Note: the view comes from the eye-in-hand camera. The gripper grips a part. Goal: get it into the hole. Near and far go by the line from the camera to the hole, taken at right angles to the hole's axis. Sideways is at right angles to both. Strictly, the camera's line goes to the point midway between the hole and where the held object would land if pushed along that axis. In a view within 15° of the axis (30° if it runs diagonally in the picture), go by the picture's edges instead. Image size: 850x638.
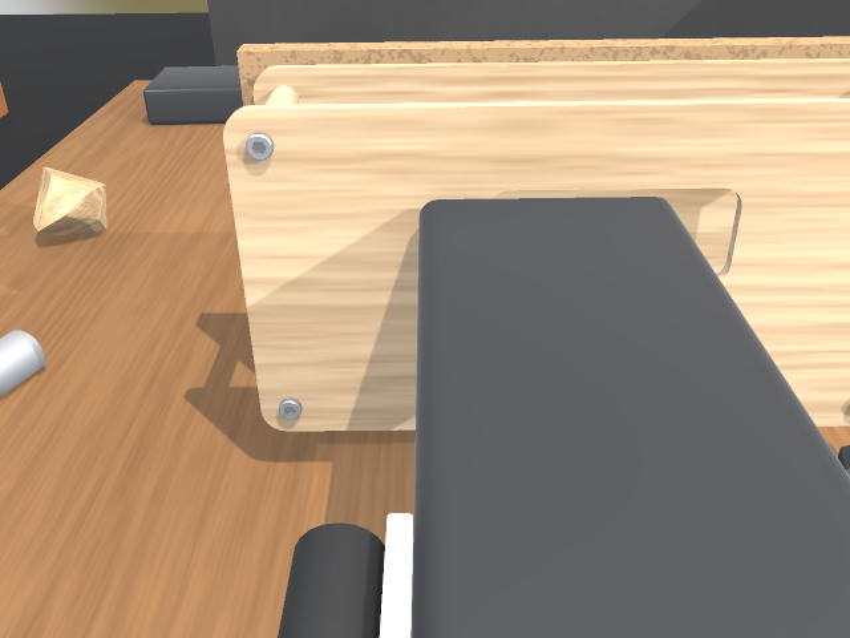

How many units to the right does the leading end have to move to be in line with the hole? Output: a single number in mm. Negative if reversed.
10

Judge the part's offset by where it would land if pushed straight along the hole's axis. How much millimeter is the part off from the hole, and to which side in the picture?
10 mm to the left

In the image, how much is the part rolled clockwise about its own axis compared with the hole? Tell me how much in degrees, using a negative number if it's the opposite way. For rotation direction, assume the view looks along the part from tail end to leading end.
0

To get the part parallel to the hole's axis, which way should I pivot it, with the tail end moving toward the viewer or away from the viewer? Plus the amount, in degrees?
0 degrees
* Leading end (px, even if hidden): [542, 242]
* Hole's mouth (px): [611, 239]
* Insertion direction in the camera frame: [0.00, -0.51, 0.86]
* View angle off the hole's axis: 27 degrees
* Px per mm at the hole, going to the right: 6.4
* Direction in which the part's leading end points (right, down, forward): [0.00, -0.51, 0.86]
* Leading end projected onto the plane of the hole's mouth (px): [541, 239]
